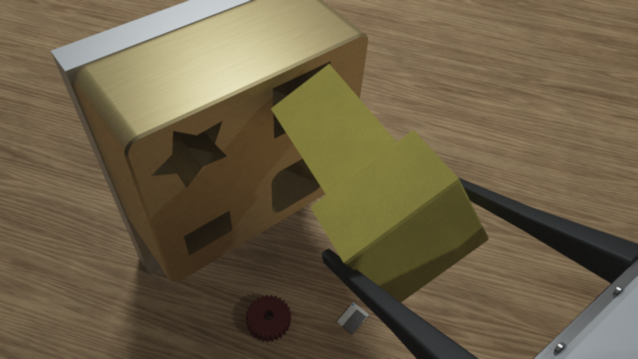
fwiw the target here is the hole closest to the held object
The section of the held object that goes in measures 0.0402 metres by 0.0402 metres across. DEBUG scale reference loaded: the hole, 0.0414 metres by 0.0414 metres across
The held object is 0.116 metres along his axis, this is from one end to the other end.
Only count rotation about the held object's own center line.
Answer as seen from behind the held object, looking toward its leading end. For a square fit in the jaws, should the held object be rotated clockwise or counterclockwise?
clockwise
